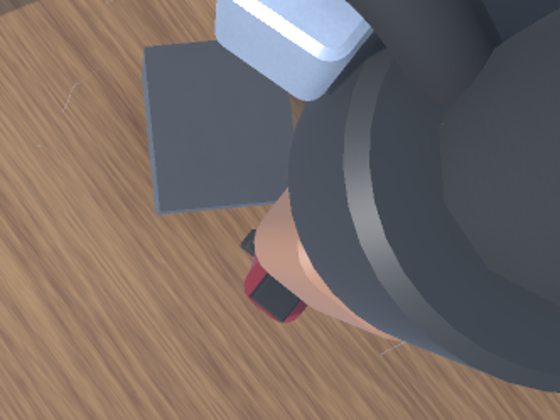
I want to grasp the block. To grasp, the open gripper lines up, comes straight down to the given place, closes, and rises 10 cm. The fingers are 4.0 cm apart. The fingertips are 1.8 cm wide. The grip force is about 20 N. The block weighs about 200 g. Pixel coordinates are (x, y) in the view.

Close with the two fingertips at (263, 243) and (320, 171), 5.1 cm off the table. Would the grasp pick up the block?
No
